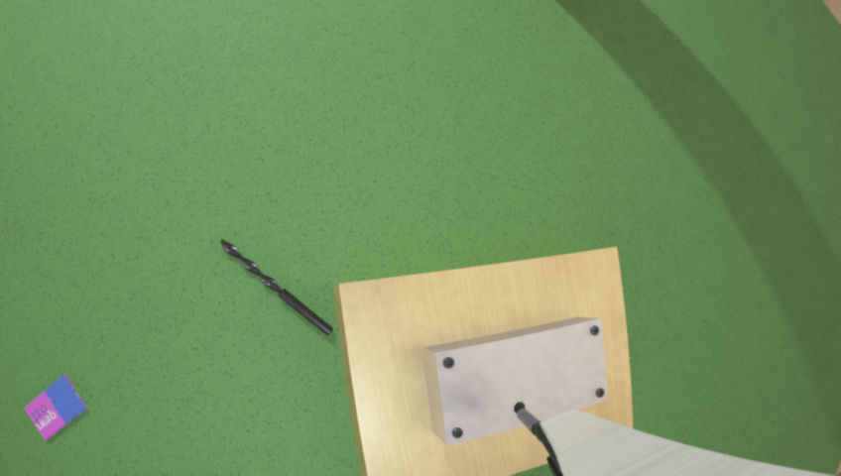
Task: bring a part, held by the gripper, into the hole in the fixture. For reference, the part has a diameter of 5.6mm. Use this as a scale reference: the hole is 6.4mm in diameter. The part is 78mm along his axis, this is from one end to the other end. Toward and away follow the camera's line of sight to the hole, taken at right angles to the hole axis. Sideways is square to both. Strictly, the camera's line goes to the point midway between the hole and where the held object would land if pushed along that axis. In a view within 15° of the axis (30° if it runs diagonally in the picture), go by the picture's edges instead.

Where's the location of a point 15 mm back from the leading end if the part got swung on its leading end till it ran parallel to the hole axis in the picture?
(539,422)
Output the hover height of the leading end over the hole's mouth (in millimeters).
19
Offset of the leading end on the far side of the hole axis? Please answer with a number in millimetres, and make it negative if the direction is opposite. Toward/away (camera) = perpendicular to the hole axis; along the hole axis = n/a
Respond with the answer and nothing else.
-8
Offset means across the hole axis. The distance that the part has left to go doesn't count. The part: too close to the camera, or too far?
Too close
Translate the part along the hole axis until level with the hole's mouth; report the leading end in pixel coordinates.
(504,405)
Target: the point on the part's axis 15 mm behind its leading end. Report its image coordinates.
(528,420)
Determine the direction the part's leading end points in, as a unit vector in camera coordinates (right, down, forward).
[0.04, 0.21, 0.98]
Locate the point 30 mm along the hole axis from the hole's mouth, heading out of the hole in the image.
(551,422)
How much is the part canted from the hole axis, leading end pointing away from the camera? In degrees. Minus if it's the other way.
18
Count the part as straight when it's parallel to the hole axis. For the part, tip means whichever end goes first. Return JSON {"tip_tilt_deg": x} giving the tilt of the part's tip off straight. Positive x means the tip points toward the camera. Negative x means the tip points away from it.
{"tip_tilt_deg": -18}
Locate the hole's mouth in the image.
(519,407)
